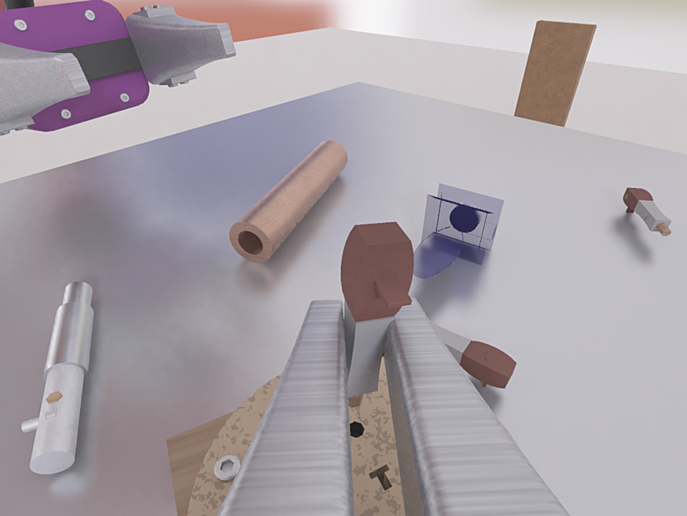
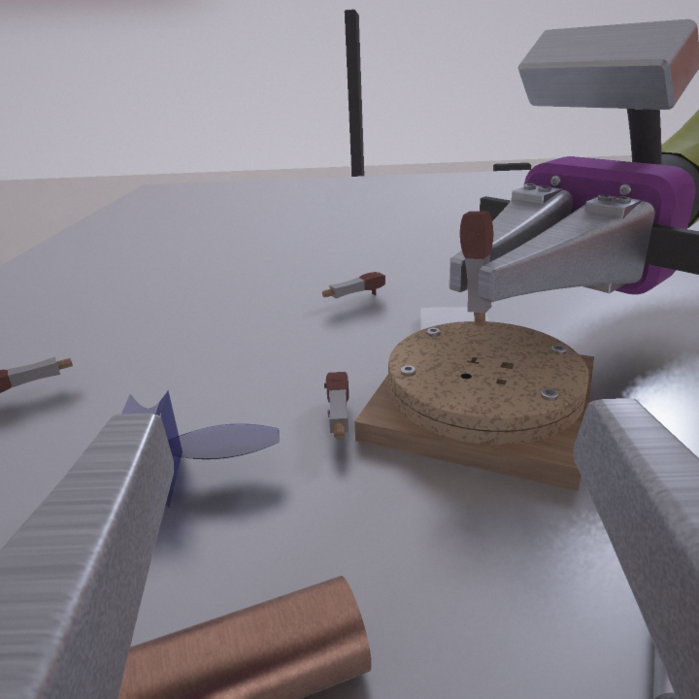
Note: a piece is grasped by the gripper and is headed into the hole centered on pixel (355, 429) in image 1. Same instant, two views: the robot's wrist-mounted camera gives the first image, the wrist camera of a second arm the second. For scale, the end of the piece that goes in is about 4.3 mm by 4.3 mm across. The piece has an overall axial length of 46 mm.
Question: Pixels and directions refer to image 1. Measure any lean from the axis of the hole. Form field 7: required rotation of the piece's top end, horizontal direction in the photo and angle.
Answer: Left, 6°
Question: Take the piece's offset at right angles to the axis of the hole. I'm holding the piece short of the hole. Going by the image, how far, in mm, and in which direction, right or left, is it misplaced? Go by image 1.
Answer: 1 mm, left
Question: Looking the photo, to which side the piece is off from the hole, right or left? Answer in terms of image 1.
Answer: Left
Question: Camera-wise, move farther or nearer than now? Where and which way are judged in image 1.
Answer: Farther
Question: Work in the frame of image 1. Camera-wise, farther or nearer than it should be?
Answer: Nearer
